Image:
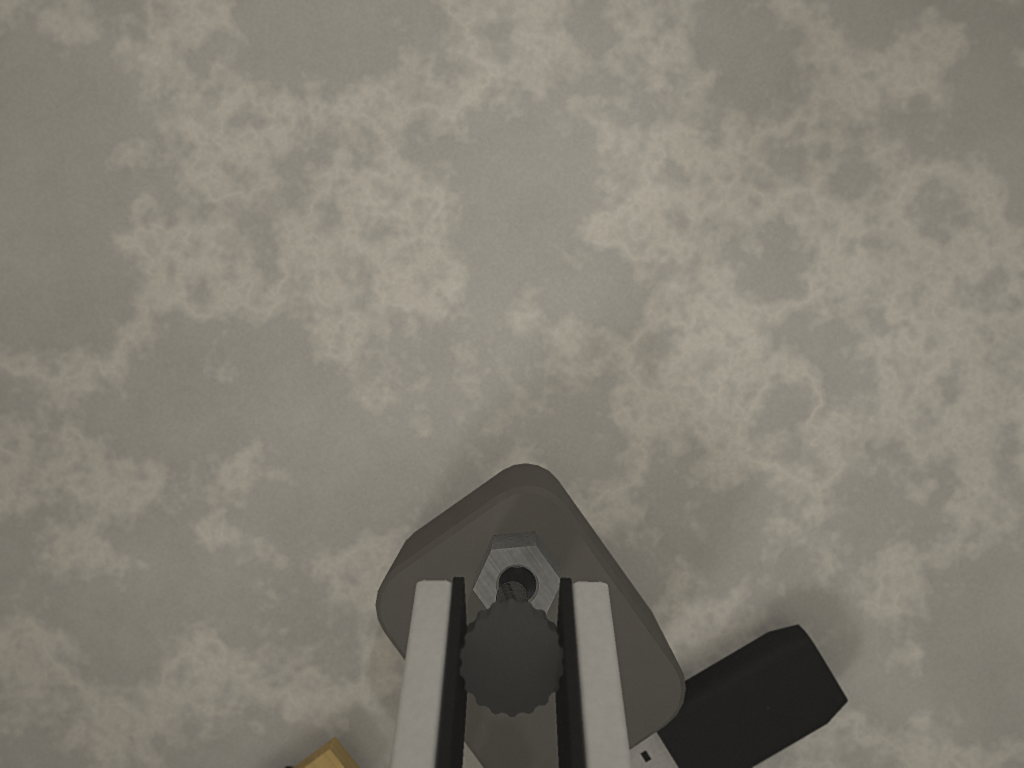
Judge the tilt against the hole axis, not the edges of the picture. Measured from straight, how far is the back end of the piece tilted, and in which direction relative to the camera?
7°, toward the camera
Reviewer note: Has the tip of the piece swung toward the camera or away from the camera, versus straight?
The tip has swung 7° away from the camera.
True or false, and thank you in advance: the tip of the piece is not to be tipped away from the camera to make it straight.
True
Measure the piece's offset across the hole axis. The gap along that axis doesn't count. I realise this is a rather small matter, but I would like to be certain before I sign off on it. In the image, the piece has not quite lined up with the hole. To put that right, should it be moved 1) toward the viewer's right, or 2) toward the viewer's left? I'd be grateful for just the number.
1
